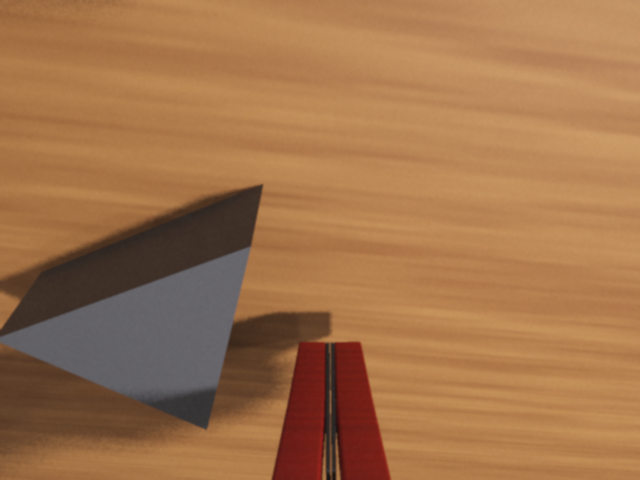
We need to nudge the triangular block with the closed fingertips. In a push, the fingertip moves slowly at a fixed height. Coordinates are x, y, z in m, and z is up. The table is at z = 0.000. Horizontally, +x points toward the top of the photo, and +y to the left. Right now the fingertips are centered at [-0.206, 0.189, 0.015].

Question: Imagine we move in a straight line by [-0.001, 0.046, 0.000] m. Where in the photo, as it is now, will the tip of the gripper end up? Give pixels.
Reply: [178, 354]

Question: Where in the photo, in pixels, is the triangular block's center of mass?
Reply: [162, 313]

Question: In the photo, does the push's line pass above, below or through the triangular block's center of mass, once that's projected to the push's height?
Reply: Below it

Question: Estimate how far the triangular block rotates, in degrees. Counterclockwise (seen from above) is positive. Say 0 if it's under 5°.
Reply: -32

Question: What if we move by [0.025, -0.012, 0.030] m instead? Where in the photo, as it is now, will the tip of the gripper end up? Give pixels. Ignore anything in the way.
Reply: [385, 392]
